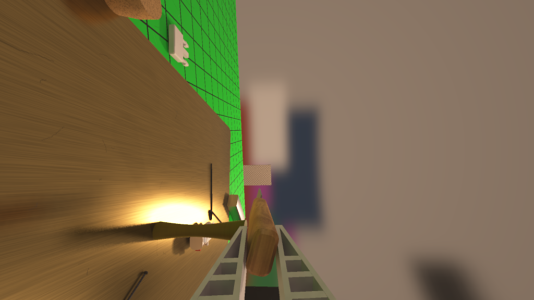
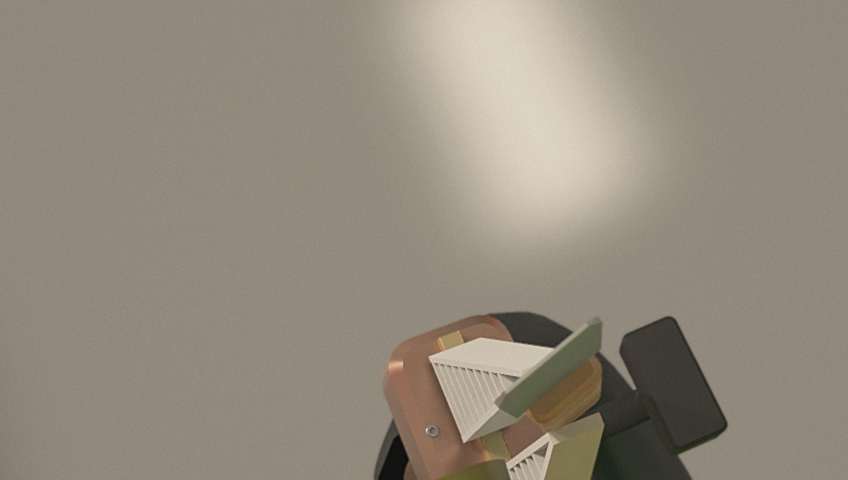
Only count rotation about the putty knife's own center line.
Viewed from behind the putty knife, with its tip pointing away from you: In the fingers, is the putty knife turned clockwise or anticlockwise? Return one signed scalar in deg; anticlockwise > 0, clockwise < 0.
-16
